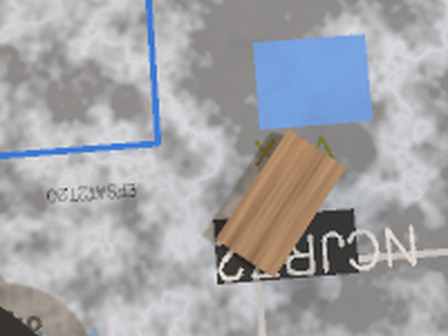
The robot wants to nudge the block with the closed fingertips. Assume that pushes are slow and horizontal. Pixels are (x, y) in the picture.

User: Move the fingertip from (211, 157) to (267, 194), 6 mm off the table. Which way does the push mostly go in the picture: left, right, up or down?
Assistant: right

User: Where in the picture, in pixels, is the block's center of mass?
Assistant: (281, 203)

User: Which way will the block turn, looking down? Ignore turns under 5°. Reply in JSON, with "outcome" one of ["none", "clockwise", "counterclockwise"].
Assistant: {"outcome": "none"}
